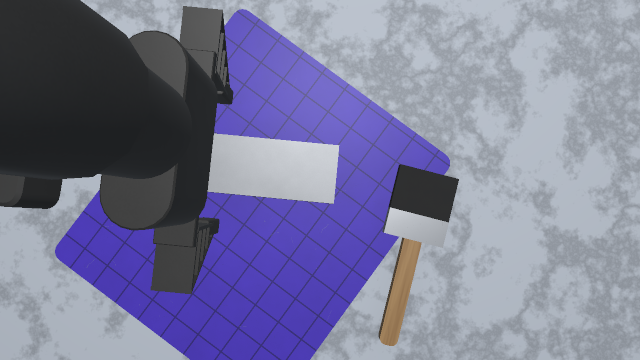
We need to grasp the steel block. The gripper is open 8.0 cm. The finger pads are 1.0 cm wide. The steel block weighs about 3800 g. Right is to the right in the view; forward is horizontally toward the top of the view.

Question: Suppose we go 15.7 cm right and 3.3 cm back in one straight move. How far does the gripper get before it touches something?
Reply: All the way
